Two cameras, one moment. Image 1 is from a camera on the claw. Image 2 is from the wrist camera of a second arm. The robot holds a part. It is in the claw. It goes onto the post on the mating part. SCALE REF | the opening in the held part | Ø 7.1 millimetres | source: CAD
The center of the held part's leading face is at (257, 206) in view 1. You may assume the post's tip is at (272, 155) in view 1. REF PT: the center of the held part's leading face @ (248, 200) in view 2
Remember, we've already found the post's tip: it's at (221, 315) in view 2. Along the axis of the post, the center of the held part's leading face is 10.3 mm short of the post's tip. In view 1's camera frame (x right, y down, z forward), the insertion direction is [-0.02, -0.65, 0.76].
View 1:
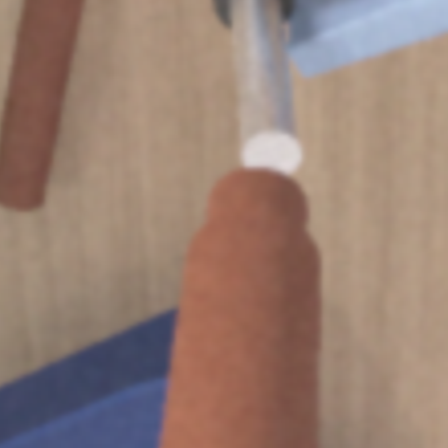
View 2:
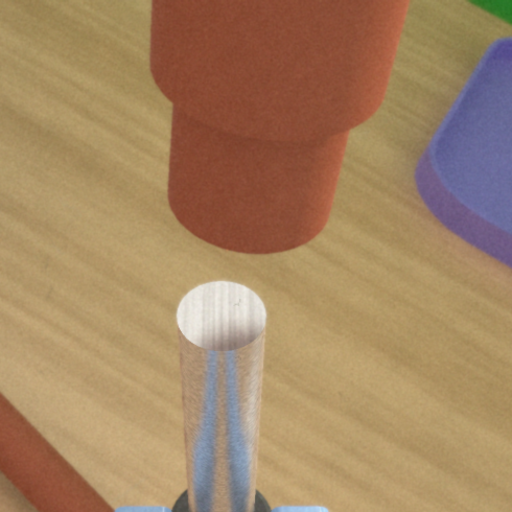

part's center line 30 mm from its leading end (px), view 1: (243, 399)
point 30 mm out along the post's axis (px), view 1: (291, 339)
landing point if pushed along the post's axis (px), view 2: (245, 299)
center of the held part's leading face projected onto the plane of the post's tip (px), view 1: (252, 150)

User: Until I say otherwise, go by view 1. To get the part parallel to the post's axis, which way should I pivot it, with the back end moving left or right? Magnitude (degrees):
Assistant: right, 5°

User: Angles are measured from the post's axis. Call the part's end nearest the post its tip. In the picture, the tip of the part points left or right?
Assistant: right

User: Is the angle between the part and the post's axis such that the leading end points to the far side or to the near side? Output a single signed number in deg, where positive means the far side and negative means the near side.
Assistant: 3

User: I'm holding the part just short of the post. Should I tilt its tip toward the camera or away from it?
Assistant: Toward the camera.

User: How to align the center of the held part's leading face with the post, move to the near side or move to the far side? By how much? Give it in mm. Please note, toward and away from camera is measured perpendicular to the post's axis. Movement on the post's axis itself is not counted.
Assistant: far side, 1 mm

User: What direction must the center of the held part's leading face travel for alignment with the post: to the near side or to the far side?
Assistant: far side
